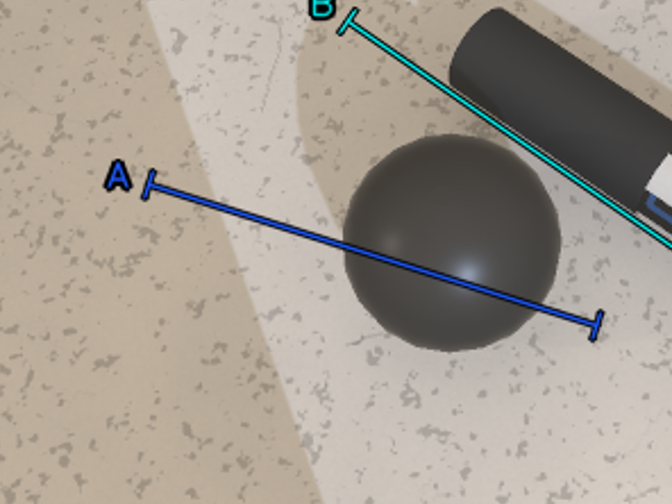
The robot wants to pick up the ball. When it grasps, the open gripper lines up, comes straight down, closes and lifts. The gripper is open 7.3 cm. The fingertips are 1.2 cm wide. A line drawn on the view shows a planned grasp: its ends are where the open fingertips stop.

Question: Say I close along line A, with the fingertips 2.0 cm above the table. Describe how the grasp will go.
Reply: It's held firmly, and lifts cleanly.
